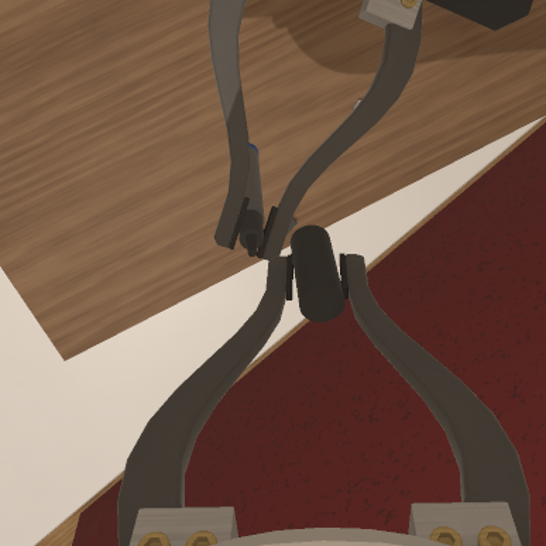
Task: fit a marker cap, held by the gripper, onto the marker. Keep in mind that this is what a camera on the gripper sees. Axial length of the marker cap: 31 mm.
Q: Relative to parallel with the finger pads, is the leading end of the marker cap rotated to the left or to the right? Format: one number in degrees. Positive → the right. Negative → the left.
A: -6
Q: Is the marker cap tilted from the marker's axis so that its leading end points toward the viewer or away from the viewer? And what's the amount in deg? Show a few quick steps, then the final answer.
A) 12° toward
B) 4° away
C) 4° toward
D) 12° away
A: Leading end at [310, 241]
30 mm back along its center line: [321, 302]
If it were straight, that would be at [322, 296]
The difference has a component of 6.5 px away from the viewer
At about 2.91 px/mm, that's 6.5 / 2.91 = 2.2 mm
Its rear end leans asin(2.2 / 30) = 4° that way, so its leading end points toward the viewer
Answer: C
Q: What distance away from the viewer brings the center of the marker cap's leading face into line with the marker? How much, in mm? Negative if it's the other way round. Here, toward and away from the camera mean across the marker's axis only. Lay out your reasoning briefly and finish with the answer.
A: Leading end at [310, 241], marker at [252, 253]
Gap along the axis ≈ 2.8 mm
Pushed straight on, it lands at [309, 236]
Its miss has a component of 8.9 px toward the viewer
Scale that way ≈ 2.66 px/mm
Offset = 8.9 / 2.66 = 3.3 mm
Answer: 3.3
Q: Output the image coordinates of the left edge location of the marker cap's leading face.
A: [290, 243]
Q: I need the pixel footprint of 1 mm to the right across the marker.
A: 3.1
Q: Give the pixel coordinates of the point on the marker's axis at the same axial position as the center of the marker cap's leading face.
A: [252, 257]
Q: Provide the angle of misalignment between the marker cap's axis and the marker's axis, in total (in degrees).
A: 4°
